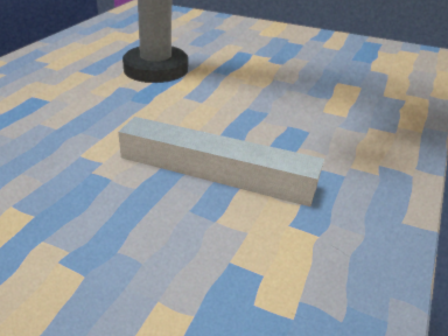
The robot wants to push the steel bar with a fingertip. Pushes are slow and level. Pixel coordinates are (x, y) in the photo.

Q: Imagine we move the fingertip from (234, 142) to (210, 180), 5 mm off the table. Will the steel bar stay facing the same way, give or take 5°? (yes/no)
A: no
